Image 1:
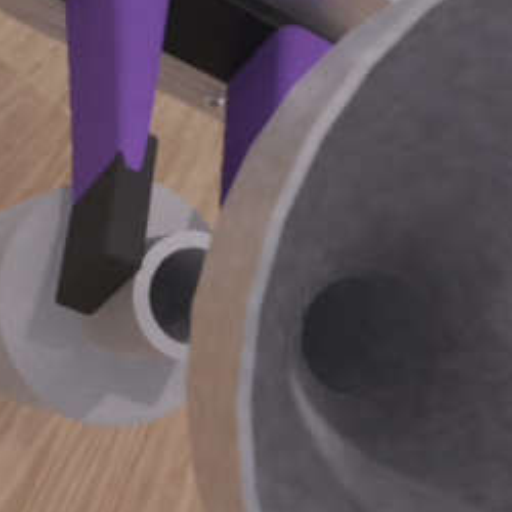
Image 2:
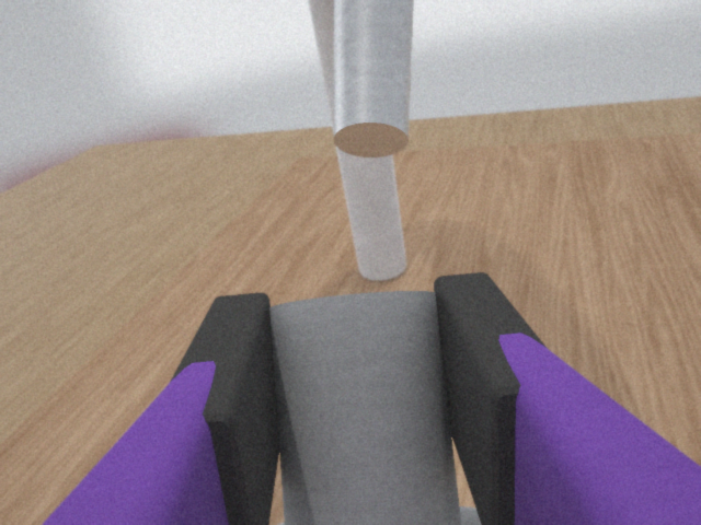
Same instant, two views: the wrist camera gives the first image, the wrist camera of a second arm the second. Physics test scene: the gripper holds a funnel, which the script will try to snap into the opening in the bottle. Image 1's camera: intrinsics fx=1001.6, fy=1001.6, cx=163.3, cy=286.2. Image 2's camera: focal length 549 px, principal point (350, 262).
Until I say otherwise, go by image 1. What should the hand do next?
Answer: Tilt the funnel's back end 3.3° up in the image and 8.7° farther from the camera, pivoting on its leading end. Shift the funnel 3.1 mm up in the image and 6.9 mm farther from the camera. Then slide it straight in.
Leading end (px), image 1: (227, 314)
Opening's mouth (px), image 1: (193, 296)
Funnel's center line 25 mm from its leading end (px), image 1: (292, 325)
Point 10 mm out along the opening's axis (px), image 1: (219, 294)
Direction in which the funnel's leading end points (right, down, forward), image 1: [-0.27, -0.03, 0.96]
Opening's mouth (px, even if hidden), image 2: (352, 301)
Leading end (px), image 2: (370, 141)
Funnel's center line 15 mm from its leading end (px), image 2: (372, 58)
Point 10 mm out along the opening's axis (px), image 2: (346, 232)
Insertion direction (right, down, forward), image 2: [0.09, 0.98, -0.15]
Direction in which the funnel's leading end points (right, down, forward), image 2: [-0.03, 0.97, -0.25]
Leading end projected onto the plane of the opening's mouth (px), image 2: (386, 301)
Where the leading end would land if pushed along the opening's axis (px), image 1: (159, 315)
